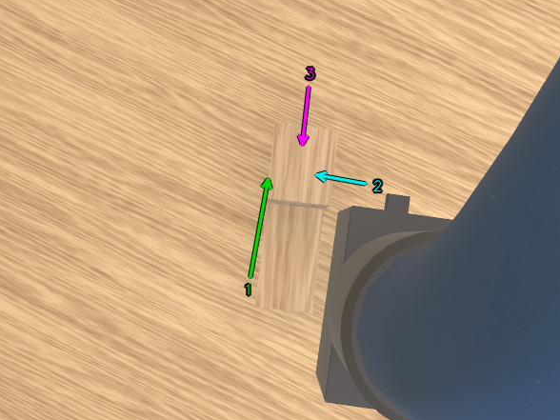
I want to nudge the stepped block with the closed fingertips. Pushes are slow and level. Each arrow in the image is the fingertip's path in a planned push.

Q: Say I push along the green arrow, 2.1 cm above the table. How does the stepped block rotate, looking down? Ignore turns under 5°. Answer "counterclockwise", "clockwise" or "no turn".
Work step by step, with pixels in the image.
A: The push goes from (250, 276) to (268, 179).
In the image, it goes mostly up.
The center of mass is at (297, 191).
The push's line passes left of the center of mass.
Pushing up, left of the center of mass, turns it clockwise.
Answer: clockwise
